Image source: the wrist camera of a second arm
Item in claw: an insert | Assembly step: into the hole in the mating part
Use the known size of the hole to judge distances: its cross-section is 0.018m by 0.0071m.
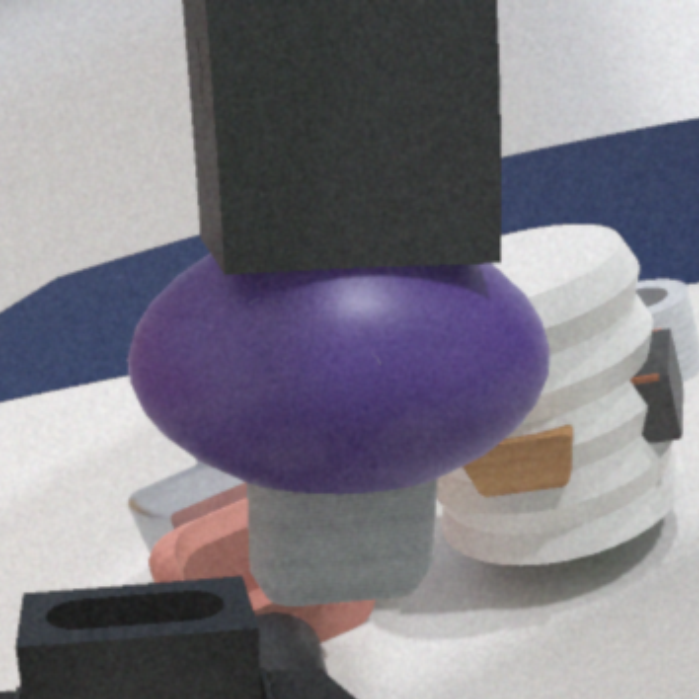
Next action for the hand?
Tilt the insert's rear end 3° farther from the camera, pivoting on its tip. Move the insert 20 mm left and 5 mm farther from the camera. Then slide it straight in.
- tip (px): x=341, y=587
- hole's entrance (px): x=134, y=609
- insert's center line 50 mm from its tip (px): x=330, y=27
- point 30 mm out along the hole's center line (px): x=110, y=311
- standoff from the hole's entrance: 4 mm
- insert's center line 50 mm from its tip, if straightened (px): x=325, y=30
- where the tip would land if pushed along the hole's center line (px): x=341, y=627
